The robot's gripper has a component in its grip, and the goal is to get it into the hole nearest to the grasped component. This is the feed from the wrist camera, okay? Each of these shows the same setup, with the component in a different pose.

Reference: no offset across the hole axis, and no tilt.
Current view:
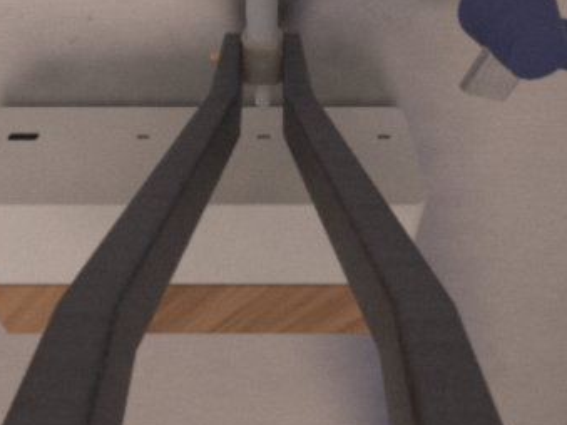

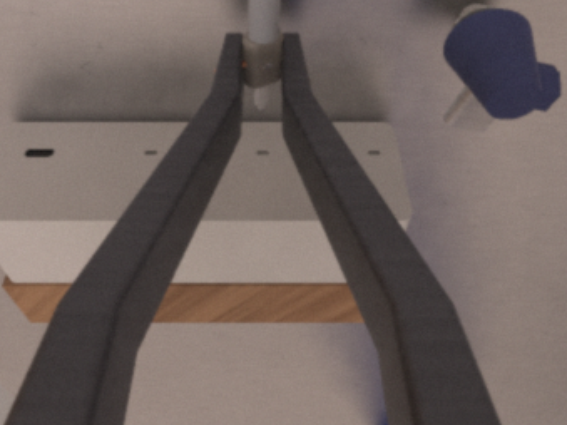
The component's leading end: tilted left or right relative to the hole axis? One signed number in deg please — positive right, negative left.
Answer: -2

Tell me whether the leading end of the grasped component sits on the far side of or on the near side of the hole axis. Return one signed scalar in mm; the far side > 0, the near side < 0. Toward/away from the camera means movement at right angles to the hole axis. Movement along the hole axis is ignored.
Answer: -2.4
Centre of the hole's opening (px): (262, 152)
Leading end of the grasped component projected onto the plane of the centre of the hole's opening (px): (262, 159)

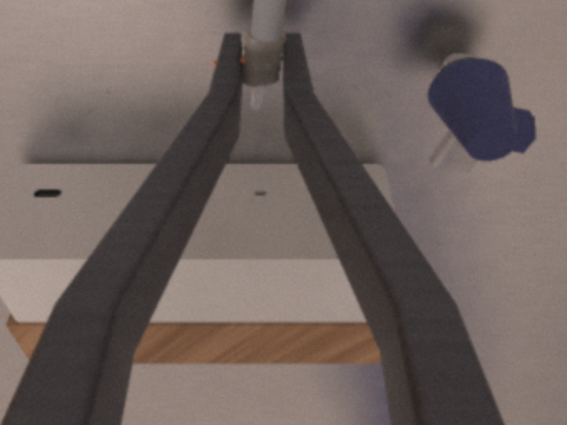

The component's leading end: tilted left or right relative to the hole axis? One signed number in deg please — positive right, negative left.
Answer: -6

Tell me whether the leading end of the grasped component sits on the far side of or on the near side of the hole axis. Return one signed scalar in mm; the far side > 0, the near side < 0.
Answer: -2.2
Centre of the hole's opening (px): (260, 193)
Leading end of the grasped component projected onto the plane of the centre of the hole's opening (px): (258, 198)

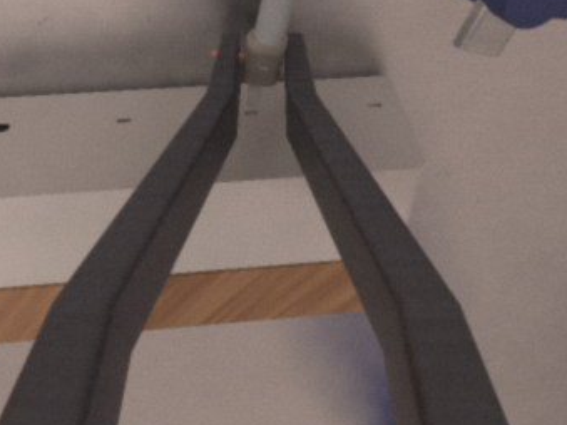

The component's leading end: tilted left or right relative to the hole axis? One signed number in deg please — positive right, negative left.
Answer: -11

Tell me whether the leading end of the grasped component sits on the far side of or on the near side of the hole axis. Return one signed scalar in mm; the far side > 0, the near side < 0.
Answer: 1.5
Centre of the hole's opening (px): (251, 112)
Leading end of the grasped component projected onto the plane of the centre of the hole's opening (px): (250, 109)

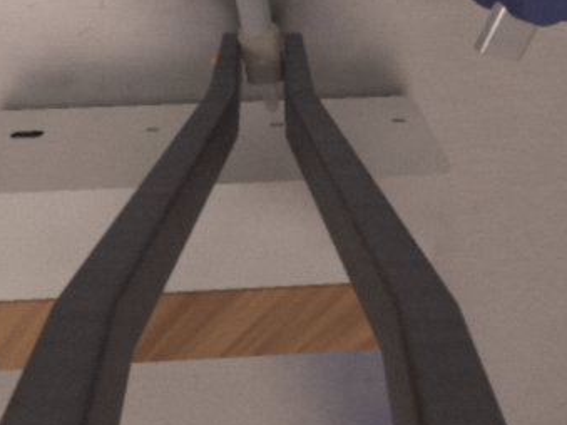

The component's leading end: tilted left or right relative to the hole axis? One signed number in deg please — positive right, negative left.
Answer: 8

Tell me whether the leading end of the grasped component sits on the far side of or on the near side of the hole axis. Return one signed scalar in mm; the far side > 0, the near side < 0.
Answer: -2.7
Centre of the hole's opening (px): (277, 124)
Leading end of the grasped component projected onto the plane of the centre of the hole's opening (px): (273, 130)

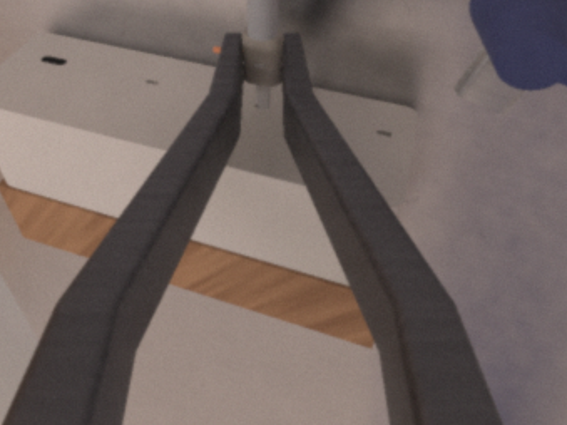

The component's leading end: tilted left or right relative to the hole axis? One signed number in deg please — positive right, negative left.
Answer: 0

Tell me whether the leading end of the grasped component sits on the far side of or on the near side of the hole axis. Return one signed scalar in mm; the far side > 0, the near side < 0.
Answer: -3.8
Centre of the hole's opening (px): (261, 106)
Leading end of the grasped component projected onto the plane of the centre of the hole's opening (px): (263, 115)

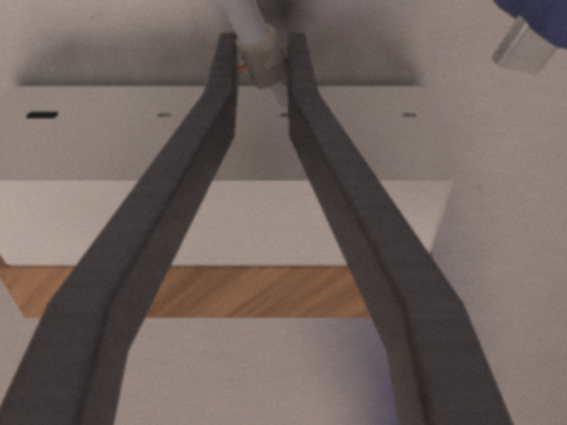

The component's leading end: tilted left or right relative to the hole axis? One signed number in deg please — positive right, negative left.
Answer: 19

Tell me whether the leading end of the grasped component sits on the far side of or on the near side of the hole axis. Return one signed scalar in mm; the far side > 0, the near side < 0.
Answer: -1.9
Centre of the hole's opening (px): (286, 115)
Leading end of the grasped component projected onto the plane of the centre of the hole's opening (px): (286, 119)

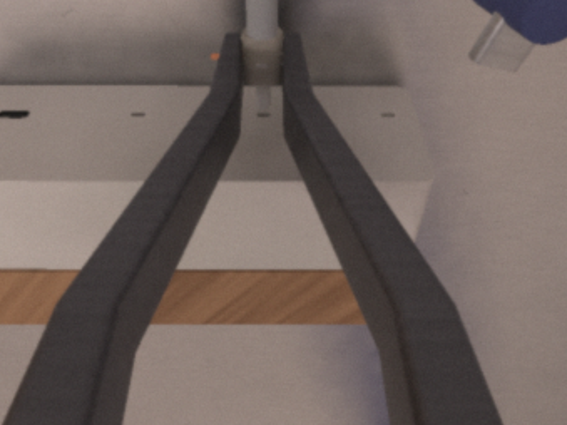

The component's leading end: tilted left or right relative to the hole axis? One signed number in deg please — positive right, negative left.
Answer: 0

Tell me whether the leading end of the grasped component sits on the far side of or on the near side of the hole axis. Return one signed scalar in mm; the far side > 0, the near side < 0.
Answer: 0.0
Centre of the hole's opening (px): (263, 114)
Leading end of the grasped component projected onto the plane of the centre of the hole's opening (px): (263, 114)
